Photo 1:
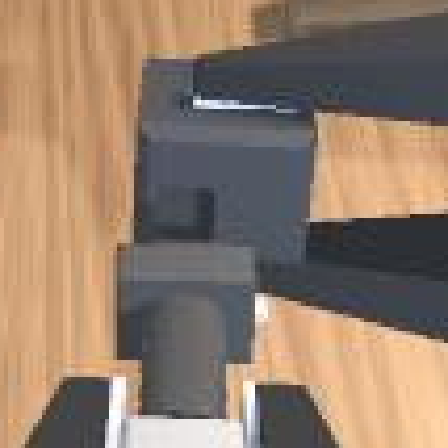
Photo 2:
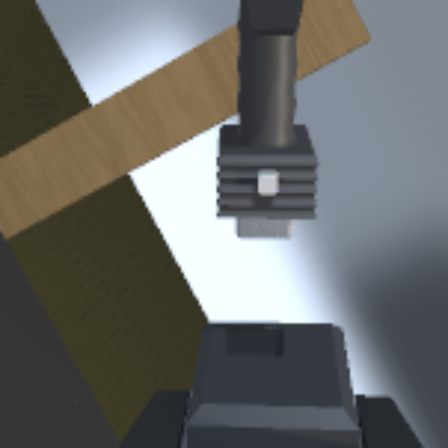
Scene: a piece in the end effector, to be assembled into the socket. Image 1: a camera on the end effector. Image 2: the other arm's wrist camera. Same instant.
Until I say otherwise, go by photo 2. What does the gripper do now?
Turn the piece 3 degrees clockwise, as seen from its rear end. Shift the piece 1.6 mm left. Then guide it straight in.
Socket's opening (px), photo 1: (184, 215)
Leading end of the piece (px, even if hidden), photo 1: (185, 269)
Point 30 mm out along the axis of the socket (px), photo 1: (182, 309)
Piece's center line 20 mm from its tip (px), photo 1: (184, 341)
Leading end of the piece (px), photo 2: (263, 228)
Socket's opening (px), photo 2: (253, 340)
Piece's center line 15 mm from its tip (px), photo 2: (265, 139)
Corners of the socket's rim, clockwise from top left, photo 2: (226, 325), (282, 326), (283, 356), (223, 355)
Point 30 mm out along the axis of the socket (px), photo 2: (253, 176)
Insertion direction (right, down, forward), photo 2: [0.03, 0.92, 0.38]
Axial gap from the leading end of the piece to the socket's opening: 21.2 mm
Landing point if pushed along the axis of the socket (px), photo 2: (263, 341)
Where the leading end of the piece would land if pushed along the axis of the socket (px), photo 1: (186, 206)
